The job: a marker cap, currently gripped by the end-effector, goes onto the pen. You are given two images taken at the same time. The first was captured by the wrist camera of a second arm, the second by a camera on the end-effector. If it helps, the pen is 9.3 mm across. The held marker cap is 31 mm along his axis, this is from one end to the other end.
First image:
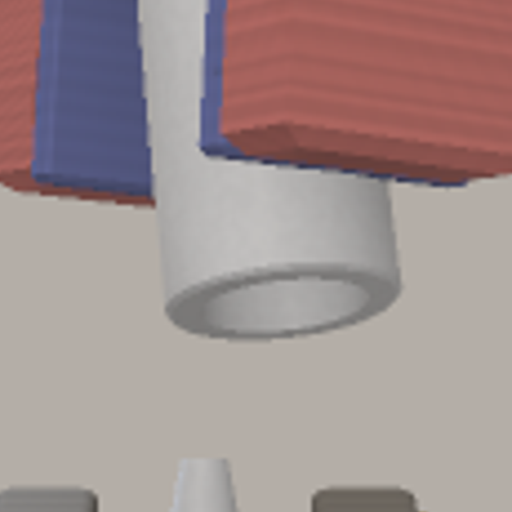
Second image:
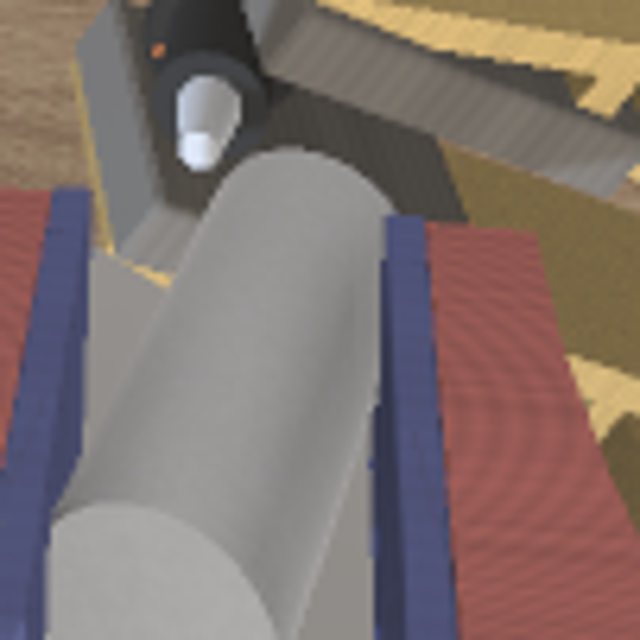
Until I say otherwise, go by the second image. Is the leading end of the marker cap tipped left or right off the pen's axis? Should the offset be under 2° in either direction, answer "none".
right
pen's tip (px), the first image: (204, 459)
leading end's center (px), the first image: (284, 306)
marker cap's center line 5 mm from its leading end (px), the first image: (275, 224)
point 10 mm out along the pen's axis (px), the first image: (204, 293)
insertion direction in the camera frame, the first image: [0.00, 0.96, -0.26]
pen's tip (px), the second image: (199, 150)
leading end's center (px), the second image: (311, 246)
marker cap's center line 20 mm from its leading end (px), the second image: (214, 476)
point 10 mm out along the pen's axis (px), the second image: (176, 248)
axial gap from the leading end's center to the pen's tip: 8.1 mm
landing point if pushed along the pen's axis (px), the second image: (323, 166)
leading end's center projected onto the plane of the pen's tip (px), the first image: (285, 448)
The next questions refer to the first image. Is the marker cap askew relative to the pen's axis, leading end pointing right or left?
right
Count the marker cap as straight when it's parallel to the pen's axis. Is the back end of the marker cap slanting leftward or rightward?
It slants leftward.
